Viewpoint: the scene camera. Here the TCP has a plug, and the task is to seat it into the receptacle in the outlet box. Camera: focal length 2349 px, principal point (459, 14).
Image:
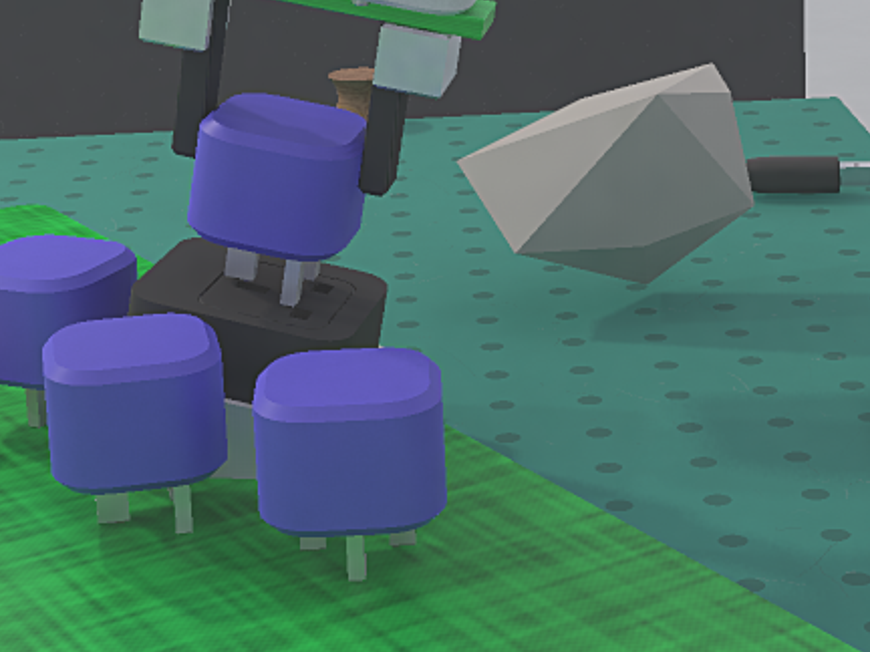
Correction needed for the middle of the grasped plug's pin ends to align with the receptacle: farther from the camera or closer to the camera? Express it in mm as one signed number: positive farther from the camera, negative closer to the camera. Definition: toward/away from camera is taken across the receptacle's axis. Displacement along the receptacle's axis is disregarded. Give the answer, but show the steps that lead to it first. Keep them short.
Leading end at (266, 282), receptacle at (278, 293)
Gap along the axis ≈ 1.2 mm
Pushed straight in, it lands at (265, 286)
Its miss has a component of 4.5 px farther from the camera
Scale that way ≈ 1.31 px/mm
Offset = 4.5 / 1.31 = 3.4 mm
Answer: -3.4
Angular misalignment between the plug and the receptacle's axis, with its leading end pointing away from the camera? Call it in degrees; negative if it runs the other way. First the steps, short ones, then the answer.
If it were straight, the plug would be seen about 69° from end-on
It's seen about 69° from end-on
Its back end leans 69 - 69 = 0°
Answer: 0
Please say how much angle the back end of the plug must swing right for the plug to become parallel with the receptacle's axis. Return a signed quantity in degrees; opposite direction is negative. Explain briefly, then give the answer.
Leading end at (266, 282)
30 mm back along its center line: (281, 179)
If it were straight, that would be at (281, 179)
The difference has a component of 0.0 px left
At about 3.7 px/mm, that's 0.0 / 3.7 = 0.0 mm
Its back end leans asin(0.0 / 30) = 0° that way
Answer: 0
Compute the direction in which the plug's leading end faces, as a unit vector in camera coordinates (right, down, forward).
[-0.16, 0.96, 0.23]
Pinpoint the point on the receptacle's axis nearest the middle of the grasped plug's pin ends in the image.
(279, 289)
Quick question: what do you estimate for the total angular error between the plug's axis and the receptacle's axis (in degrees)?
0
